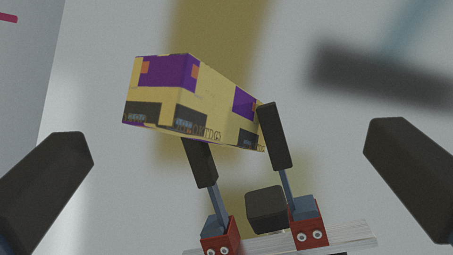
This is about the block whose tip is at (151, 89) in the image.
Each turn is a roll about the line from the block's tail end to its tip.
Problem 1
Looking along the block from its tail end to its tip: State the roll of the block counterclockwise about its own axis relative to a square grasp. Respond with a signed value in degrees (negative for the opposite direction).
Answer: 23

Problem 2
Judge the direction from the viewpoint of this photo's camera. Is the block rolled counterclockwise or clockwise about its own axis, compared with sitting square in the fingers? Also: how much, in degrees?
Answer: 23 degrees clockwise

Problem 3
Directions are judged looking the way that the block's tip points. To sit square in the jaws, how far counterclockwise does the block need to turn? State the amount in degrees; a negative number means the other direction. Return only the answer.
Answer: -23

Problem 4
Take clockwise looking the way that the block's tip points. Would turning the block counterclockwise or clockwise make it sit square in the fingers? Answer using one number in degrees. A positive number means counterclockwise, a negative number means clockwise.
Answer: -23
